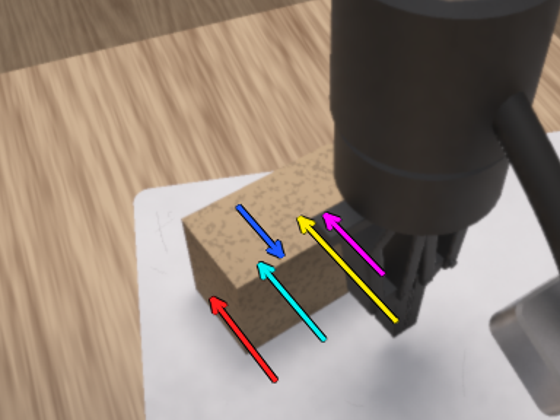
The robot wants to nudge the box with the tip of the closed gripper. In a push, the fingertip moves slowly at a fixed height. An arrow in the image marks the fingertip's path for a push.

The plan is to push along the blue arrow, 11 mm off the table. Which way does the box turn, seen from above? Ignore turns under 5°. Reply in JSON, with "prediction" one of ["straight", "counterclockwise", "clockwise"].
{"prediction": "straight"}
